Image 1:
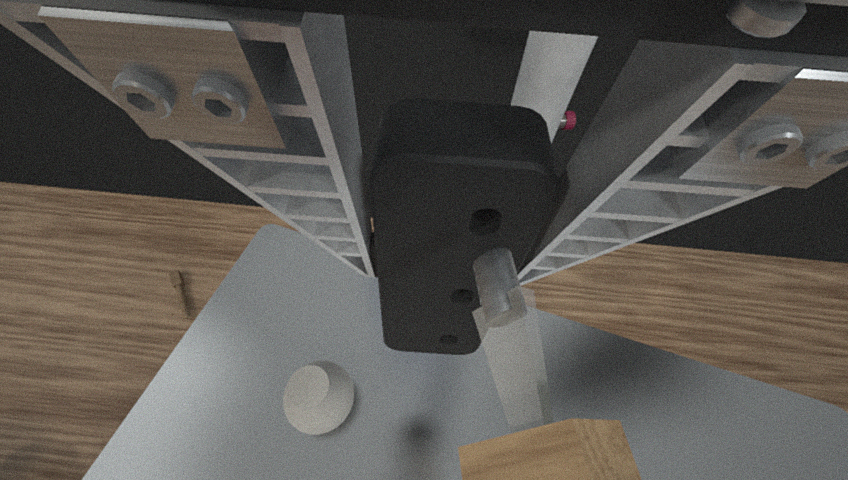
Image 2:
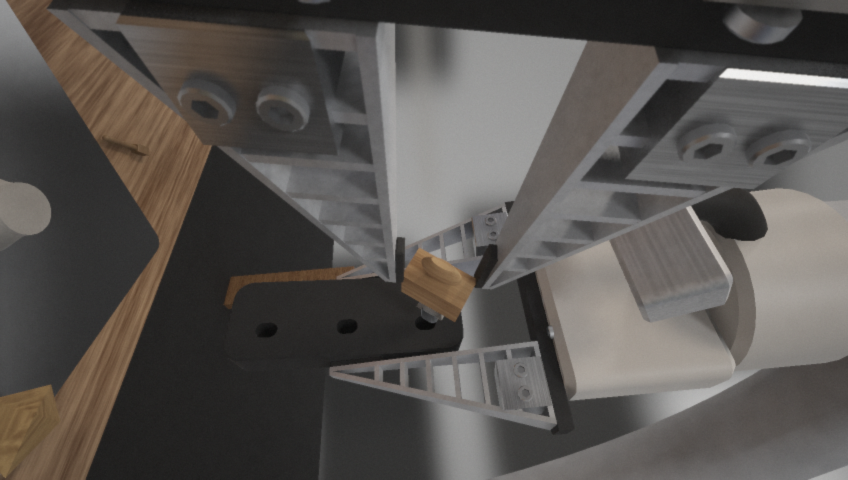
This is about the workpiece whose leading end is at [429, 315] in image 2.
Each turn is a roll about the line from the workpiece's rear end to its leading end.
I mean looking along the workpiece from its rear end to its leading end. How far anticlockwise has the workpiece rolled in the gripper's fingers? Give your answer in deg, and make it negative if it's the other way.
-26
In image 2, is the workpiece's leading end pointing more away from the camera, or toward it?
Away
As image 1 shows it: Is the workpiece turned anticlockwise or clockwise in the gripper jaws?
Clockwise
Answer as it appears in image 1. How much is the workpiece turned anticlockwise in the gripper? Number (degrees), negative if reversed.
-26
